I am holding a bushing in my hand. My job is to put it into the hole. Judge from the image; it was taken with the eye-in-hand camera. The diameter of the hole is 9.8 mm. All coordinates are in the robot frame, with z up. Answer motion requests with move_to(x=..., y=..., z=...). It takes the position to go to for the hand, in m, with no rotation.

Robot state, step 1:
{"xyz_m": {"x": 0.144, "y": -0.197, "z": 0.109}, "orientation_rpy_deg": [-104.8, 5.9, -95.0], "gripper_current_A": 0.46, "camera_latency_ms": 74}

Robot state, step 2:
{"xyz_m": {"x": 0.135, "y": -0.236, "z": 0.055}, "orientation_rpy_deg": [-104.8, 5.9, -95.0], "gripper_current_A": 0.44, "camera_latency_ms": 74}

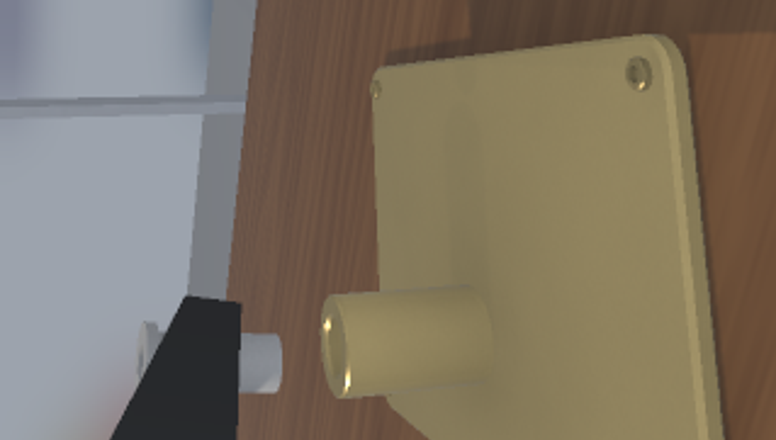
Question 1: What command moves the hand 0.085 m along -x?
move_to(x=0.050, y=-0.236, z=0.055)

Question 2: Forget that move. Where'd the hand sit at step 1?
{"x": 0.144, "y": -0.197, "z": 0.109}
